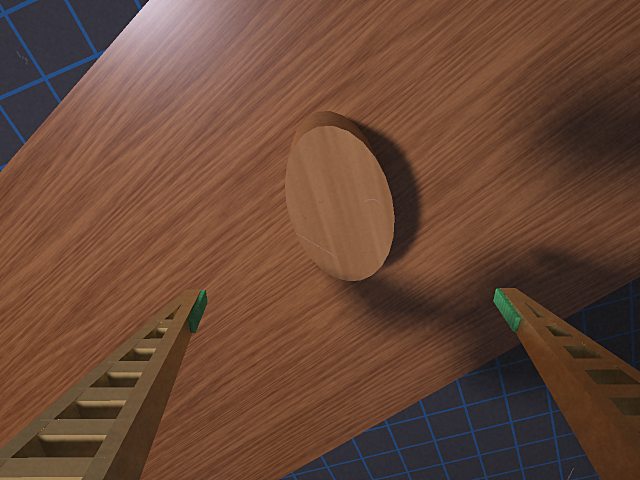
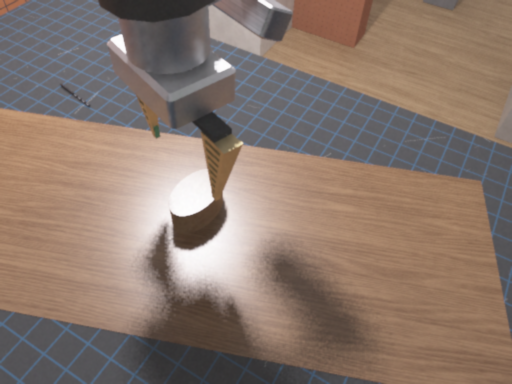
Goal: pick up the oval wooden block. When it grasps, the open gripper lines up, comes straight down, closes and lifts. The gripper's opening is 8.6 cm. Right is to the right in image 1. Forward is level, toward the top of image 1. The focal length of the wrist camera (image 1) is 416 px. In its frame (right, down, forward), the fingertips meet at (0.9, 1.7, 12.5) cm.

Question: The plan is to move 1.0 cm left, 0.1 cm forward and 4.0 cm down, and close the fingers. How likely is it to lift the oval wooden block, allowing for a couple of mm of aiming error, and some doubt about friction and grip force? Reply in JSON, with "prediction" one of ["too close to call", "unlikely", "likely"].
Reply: {"prediction": "unlikely"}
